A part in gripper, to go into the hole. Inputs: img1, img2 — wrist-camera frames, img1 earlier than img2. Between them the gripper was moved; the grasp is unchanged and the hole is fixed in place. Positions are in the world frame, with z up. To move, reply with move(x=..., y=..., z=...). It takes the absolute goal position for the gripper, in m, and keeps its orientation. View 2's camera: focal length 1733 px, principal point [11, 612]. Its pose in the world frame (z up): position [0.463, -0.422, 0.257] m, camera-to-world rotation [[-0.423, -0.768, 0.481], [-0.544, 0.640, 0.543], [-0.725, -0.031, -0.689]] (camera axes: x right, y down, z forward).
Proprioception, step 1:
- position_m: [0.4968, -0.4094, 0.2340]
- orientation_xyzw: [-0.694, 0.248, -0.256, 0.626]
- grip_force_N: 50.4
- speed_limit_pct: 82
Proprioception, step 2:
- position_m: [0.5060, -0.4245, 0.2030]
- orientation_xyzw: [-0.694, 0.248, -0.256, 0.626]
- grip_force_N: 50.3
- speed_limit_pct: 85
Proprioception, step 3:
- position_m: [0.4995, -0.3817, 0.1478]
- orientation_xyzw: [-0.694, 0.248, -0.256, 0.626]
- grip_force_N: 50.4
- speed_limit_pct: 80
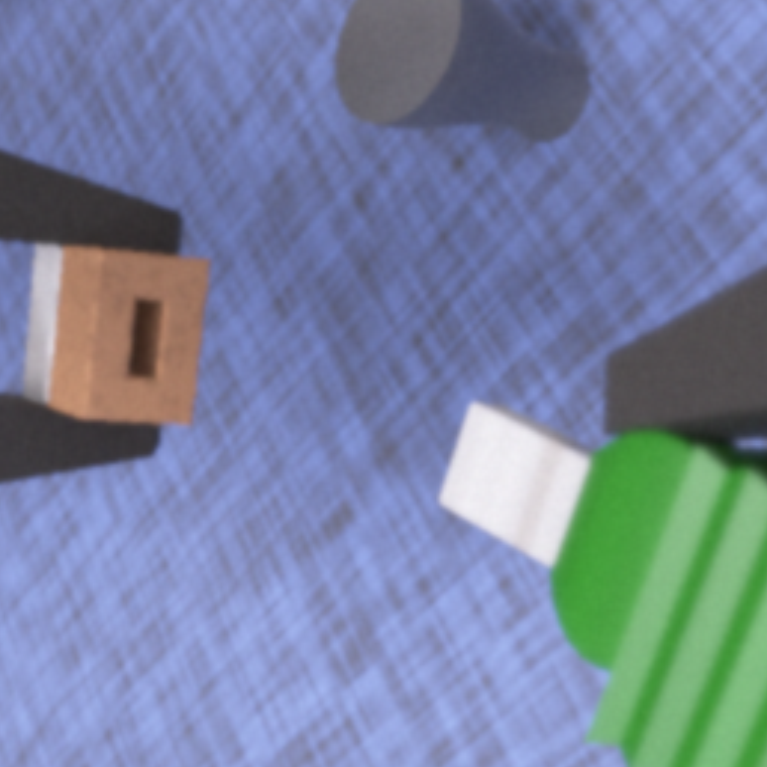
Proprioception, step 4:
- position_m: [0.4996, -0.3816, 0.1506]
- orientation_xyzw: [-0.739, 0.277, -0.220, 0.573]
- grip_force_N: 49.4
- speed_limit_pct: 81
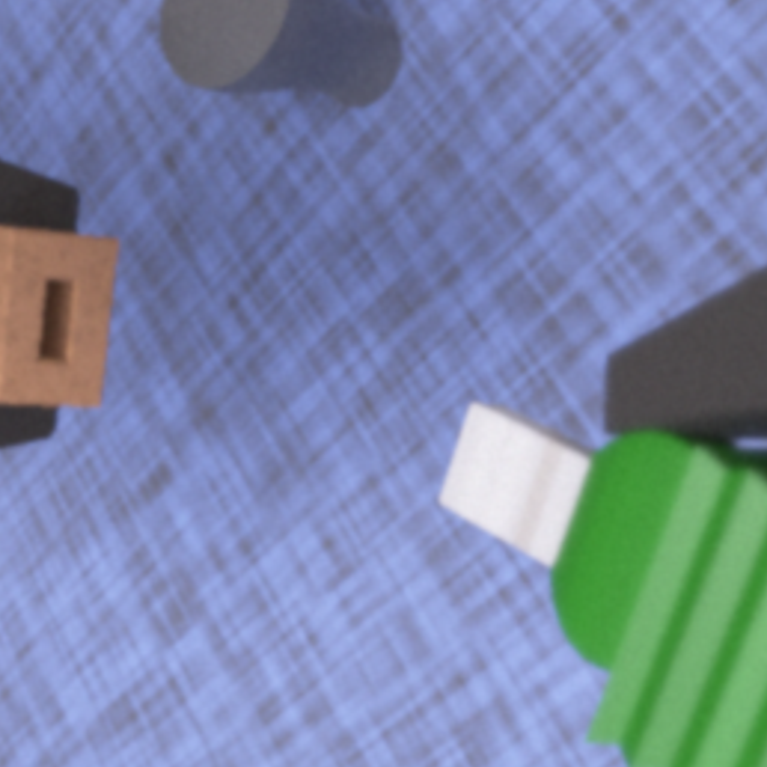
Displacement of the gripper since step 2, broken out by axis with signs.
[-0.0064, 0.0429, -0.0524]

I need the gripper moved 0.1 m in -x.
move(x=0.3996, y=-0.3816, z=0.1506)

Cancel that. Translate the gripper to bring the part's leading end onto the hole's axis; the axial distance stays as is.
move(x=0.5019, y=-0.3839, z=0.1525)
